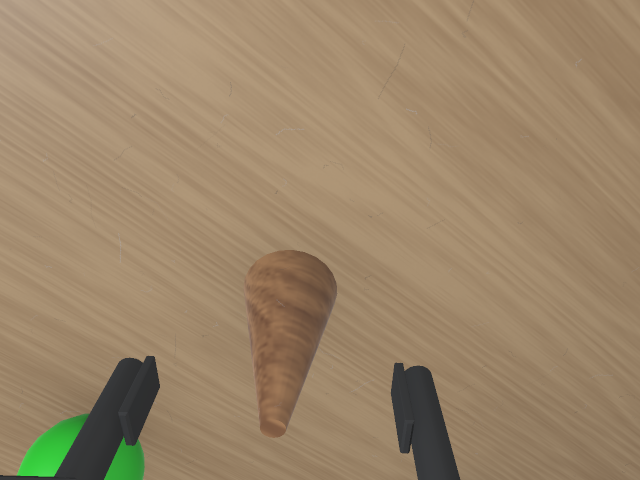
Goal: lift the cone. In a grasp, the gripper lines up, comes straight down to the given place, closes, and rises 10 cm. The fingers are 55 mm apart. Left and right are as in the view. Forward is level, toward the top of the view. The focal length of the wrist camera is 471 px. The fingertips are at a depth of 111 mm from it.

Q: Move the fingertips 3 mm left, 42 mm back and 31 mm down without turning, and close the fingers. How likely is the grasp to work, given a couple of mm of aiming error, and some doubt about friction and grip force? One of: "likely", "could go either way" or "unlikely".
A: could go either way
